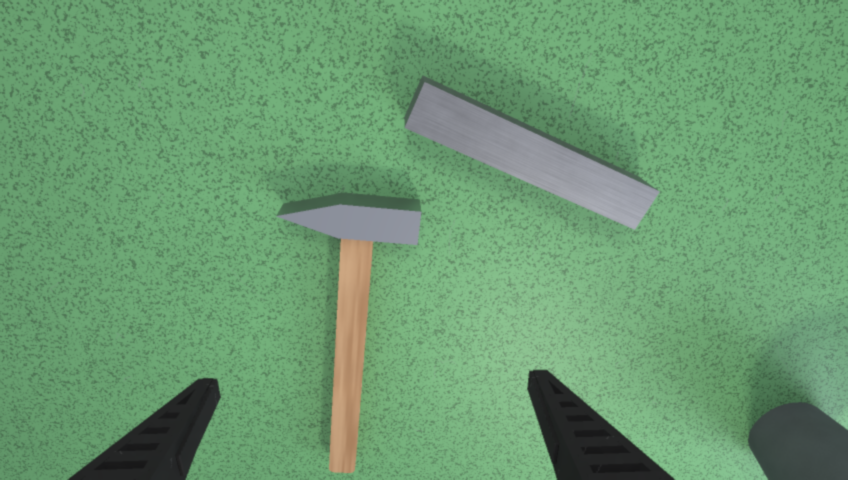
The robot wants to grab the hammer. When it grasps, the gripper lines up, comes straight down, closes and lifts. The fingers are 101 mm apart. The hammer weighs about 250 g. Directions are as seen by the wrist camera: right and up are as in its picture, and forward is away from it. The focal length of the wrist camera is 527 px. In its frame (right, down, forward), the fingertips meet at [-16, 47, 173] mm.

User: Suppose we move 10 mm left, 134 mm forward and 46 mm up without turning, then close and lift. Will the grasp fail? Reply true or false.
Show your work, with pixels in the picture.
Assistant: Open fingertips: [292, 242] and [466, 239]
Their height above the table: 18 mm
Way in: clear.
The fingers overlap it by 2 mm from their tips.
They meet a corner or a slope.
That's too steep for friction to hold.
Answer: true
